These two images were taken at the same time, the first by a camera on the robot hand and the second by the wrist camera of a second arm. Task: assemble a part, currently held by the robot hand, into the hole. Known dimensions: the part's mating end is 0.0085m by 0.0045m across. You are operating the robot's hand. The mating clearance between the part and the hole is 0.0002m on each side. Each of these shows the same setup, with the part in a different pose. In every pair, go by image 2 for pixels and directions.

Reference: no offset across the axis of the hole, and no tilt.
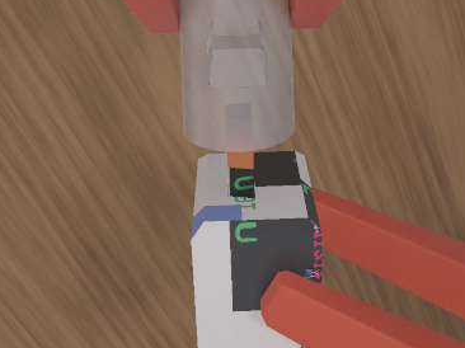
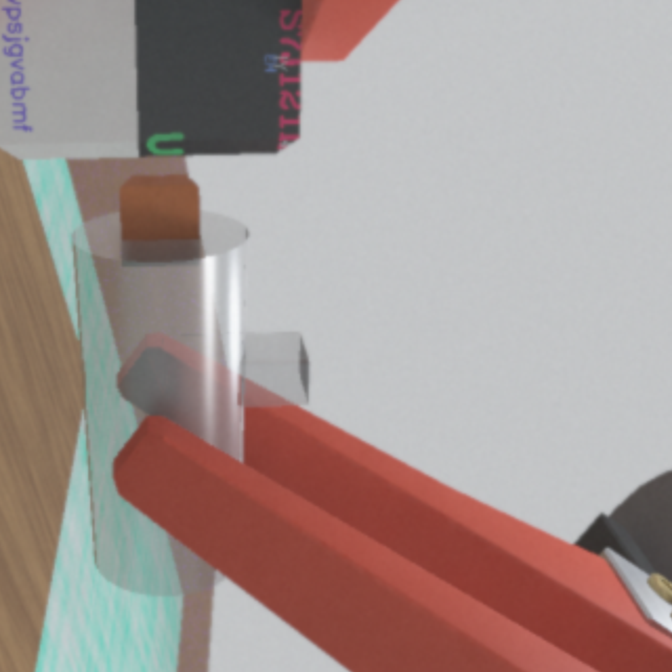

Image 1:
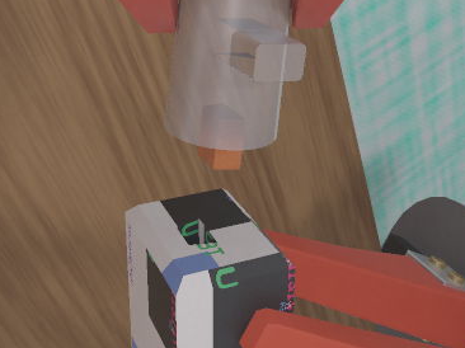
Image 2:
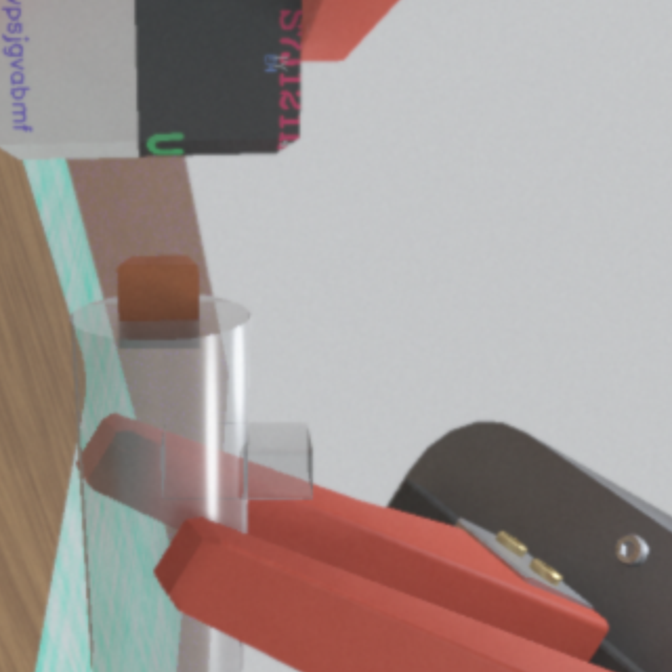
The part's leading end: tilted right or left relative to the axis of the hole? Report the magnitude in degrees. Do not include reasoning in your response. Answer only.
0°
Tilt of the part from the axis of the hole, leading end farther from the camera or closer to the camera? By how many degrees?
Farther, 7°
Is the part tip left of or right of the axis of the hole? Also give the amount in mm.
Left, 0.2 mm
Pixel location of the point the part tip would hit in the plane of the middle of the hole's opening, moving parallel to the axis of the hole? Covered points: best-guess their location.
[156, 141]
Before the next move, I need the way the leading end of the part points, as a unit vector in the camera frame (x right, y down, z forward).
[-0.02, -0.99, -0.15]

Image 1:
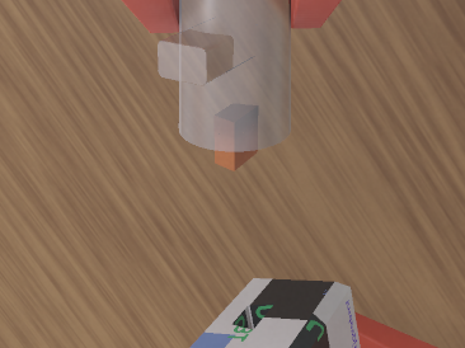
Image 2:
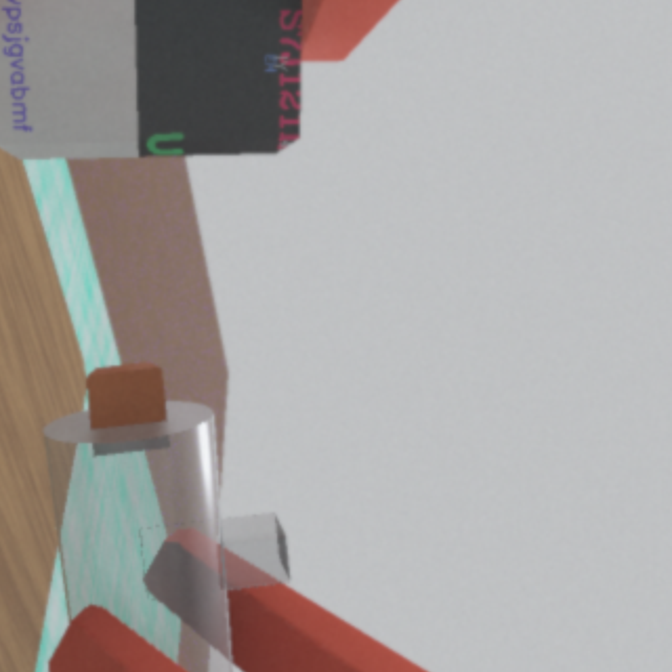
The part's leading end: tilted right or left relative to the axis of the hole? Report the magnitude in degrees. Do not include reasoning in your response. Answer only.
Left, 4°
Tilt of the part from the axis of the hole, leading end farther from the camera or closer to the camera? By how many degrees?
Farther, 14°
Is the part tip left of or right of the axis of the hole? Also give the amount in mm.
Left, 4.5 mm
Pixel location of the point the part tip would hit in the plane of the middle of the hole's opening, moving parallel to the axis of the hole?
[116, 132]
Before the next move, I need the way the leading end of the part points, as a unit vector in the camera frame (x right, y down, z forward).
[-0.10, -0.99, -0.02]
